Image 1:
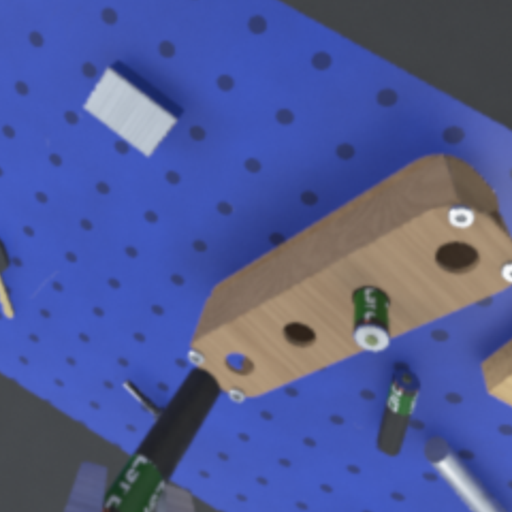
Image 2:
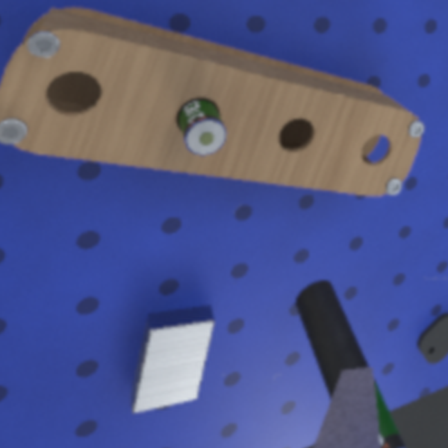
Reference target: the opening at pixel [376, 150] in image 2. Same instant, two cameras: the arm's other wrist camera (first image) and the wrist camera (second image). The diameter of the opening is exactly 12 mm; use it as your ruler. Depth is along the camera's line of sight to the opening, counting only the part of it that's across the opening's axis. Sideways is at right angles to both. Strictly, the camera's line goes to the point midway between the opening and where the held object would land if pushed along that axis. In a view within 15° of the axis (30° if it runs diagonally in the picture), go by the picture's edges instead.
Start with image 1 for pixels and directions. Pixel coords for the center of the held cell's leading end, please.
(205, 381)

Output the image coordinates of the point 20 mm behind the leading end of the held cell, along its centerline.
(167, 441)

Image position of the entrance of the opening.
(239, 364)

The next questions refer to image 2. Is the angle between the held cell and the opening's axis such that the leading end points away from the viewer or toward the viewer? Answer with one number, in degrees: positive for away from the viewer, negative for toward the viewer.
-12.5

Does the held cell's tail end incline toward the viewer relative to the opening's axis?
no

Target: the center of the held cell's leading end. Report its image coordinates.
(313, 293)

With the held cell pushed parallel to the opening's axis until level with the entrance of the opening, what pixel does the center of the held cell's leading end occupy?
(275, 218)

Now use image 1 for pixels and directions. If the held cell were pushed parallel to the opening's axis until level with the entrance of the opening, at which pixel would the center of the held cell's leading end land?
(235, 285)

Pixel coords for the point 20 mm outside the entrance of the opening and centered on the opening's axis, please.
(227, 412)

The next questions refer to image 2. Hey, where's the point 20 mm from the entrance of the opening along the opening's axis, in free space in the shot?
(402, 175)

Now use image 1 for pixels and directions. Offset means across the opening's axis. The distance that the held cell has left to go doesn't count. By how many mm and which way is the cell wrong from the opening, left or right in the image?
9 mm left

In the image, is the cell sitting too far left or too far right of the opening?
Left
